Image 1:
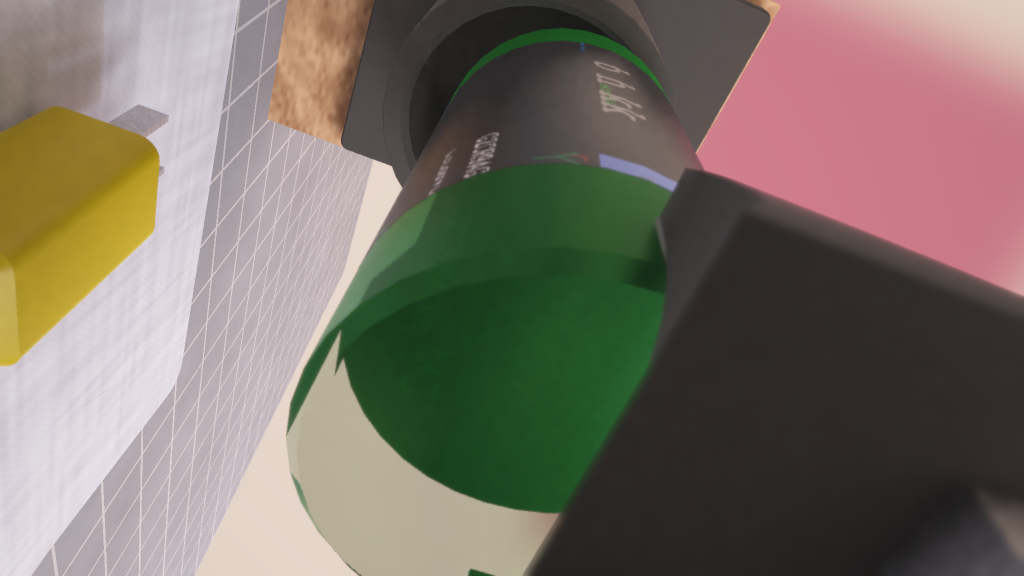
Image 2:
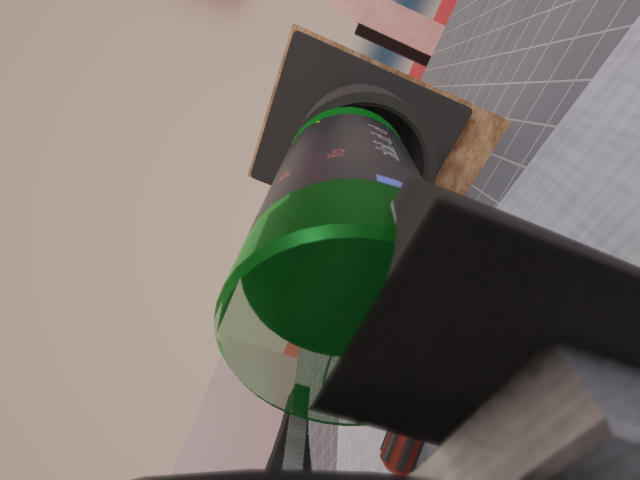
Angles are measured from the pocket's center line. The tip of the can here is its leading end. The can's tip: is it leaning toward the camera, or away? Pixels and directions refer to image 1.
away
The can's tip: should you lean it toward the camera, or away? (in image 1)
toward
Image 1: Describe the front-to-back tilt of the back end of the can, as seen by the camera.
Leaning toward the camera
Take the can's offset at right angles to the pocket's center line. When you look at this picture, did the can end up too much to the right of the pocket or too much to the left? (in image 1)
right
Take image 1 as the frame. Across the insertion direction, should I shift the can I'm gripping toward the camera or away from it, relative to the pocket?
I should shift it toward the camera.
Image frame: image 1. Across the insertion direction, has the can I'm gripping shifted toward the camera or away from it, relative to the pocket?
It has shifted away from the camera.
